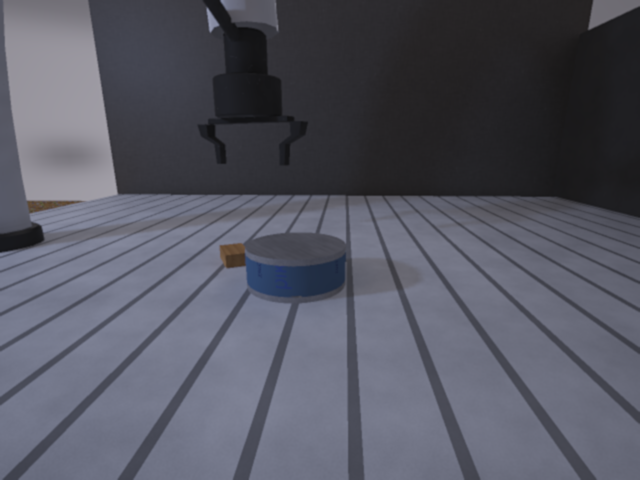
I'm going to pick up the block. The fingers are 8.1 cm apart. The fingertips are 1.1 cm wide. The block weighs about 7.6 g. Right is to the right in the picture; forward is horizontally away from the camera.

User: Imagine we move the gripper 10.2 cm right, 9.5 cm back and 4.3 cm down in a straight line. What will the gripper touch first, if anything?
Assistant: Nothing
